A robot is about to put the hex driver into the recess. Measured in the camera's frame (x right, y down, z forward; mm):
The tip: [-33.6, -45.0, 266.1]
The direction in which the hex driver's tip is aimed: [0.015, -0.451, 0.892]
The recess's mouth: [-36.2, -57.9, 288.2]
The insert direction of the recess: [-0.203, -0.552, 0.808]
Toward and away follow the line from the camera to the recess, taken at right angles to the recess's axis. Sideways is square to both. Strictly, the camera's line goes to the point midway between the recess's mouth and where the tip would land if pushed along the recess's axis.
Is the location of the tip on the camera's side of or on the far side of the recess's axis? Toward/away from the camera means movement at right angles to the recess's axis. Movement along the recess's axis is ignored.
Camera's side

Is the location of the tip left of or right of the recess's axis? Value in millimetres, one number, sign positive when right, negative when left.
-2.3

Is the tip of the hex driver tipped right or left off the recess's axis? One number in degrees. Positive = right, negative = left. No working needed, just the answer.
+11

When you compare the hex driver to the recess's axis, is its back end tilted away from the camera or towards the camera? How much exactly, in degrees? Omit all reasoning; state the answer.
Towards, 10°
